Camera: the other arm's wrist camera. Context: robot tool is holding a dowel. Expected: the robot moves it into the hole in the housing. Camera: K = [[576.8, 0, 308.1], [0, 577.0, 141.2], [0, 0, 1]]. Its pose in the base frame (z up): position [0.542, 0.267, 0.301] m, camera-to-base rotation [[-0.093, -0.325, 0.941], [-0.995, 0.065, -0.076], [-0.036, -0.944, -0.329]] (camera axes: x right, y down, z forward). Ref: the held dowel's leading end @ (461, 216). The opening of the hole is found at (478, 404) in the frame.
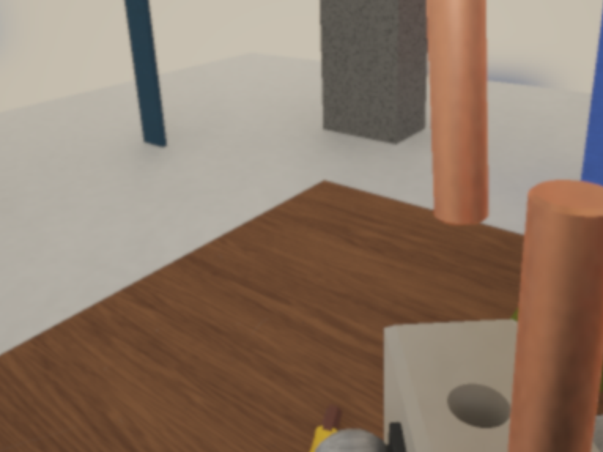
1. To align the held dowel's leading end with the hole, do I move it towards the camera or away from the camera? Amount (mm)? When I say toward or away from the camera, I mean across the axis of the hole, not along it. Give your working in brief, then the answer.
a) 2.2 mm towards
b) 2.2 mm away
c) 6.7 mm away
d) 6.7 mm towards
Leading end at (461, 216), hole at (478, 404)
Gap along the axis ≈ 21.4 mm
Pushed straight in, it lands at (454, 365)
Its miss has a component of 35.6 px away from the camera
Scale that way ≈ 5.34 px/mm
Offset = 35.6 / 5.34 = 6.7 mm
So: d
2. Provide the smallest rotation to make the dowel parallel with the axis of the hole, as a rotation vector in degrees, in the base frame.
[2, -4, 0]
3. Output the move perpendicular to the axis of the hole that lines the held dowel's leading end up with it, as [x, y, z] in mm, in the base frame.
[-7.3, -0.4, 0.3]
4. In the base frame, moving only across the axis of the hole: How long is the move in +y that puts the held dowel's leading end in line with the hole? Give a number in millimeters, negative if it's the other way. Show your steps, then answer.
Move right ≈ 3.1 mm, along [-0.37, -0.93, 0.01]
Move away from the camera ≈ -6.7 mm, along [0.93, -0.37, -0.04]
y: 3.1 × -0.93 + -6.7 × -0.37 = -0.4 mm
So: -0.4
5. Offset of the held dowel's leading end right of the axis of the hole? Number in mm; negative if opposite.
-3.1
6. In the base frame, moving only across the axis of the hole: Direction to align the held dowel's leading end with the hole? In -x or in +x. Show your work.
Move right ≈ 3.1 mm, along [-0.37, -0.93, 0.01]
Move away from the camera ≈ -6.7 mm, along [0.93, -0.37, -0.04]
x: 3.1 × -0.37 + -6.7 × 0.93 = -7.4 mm
So: -x
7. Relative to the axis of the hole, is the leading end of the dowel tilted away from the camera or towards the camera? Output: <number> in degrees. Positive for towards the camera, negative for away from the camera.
3
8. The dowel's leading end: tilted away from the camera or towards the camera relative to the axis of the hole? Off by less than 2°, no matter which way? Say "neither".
towards
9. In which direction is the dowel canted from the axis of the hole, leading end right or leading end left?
right
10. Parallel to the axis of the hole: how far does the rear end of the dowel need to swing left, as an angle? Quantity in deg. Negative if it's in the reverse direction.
-4
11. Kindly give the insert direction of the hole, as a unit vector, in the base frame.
[-0.04, 0.00, -1.00]
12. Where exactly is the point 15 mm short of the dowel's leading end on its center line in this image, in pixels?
(458, 94)
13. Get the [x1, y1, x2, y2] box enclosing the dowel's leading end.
[434, 207, 488, 226]
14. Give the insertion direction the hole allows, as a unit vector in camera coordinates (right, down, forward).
[0.04, 0.96, 0.29]
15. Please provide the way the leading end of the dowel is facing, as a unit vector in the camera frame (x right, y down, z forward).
[0.08, 0.97, 0.22]
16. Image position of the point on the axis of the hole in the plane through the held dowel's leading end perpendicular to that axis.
(488, 243)
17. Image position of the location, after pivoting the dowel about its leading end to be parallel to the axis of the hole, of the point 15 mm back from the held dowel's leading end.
(466, 95)
